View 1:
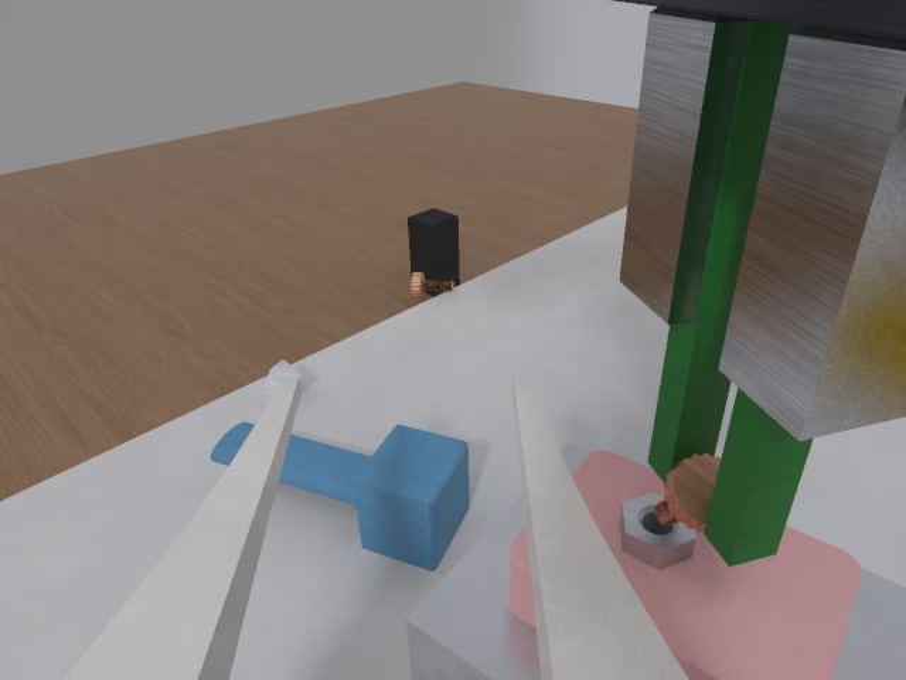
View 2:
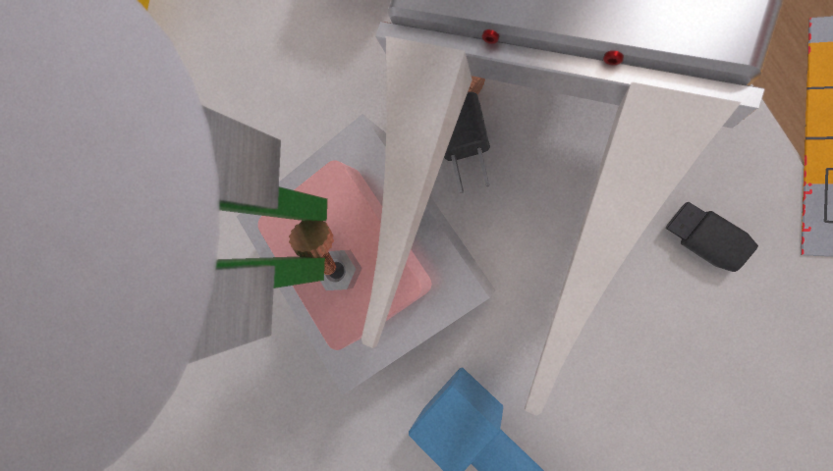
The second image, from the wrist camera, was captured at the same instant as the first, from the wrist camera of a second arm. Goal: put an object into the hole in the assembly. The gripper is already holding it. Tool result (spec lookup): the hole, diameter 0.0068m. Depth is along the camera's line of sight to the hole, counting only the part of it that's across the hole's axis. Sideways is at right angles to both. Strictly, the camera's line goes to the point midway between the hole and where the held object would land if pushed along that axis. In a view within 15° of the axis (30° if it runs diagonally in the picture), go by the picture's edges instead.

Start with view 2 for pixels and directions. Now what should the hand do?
Tilt the object's tail end 32 degrees down in the image and 9 degrees away from the camera, pivoting on its tip. Move the object 0.1 cm down in the image and 0.1 cm towards the camera. Then push it straight in.
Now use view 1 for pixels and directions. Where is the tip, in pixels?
(666, 512)
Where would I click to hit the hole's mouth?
(658, 519)
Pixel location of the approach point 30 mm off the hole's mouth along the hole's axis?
(677, 414)
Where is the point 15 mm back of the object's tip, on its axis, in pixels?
(693, 498)
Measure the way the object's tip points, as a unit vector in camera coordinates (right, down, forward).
[-0.08, 0.45, 0.89]
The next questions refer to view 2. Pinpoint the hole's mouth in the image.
(334, 270)
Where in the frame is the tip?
(329, 268)
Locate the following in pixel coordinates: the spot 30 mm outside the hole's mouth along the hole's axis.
(294, 275)
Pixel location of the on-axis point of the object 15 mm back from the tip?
(316, 247)
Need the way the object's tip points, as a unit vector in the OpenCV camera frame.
[0.13, 0.57, 0.81]
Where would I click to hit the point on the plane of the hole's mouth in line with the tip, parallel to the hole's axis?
(332, 268)
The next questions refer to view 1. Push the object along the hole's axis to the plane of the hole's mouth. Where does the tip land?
(664, 521)
